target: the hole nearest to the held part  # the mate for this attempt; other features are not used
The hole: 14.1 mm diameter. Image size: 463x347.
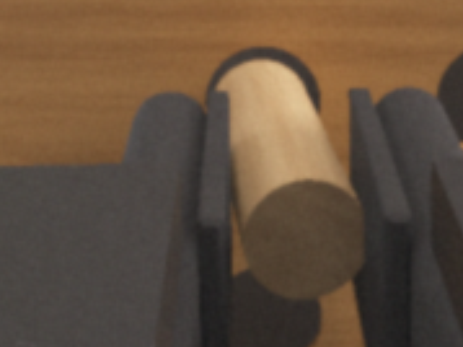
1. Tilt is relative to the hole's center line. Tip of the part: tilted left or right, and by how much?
Left by 6°
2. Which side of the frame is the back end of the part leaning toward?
Right
